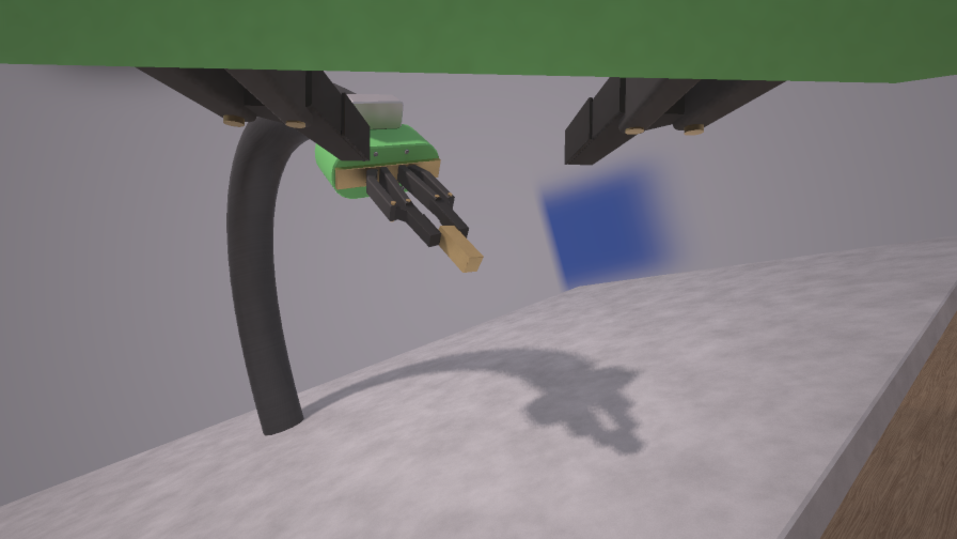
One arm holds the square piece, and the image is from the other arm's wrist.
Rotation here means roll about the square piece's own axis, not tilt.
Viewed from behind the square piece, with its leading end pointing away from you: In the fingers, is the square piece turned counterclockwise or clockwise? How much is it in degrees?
Counterclockwise, 12°
